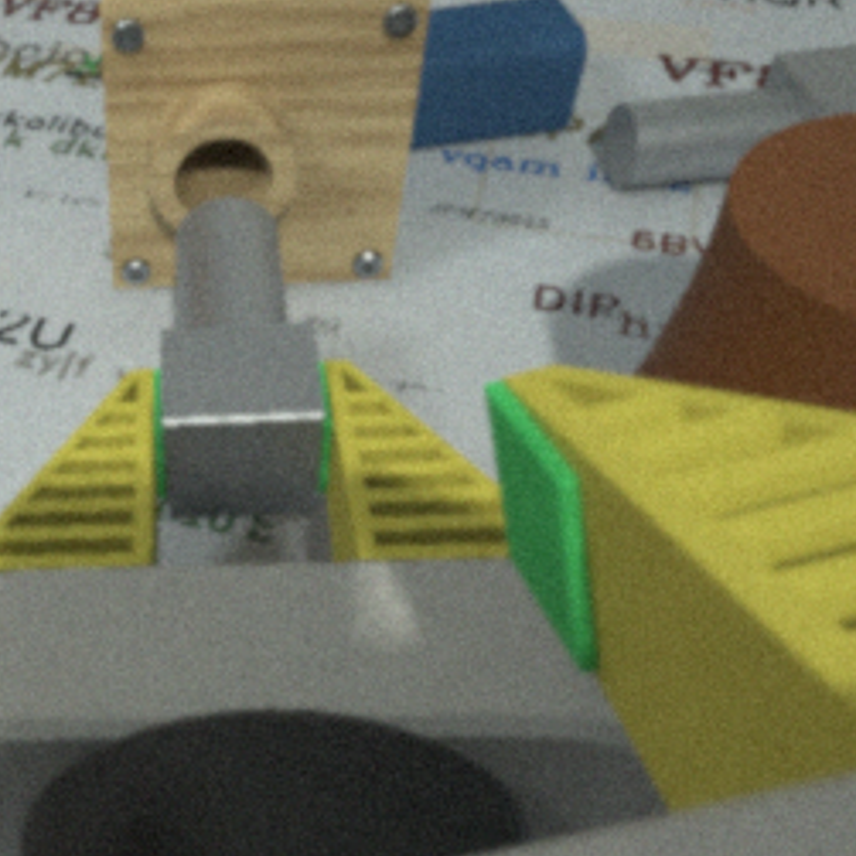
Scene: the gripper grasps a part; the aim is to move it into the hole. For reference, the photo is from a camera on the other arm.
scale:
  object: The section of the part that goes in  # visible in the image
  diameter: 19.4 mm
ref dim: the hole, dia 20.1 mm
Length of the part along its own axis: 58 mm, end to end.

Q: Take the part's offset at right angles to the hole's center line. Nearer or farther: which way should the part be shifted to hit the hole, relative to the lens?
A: Farther
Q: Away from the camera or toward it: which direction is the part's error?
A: Toward the camera.
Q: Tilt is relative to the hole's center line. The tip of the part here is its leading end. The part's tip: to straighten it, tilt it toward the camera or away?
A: Away, by 3°.
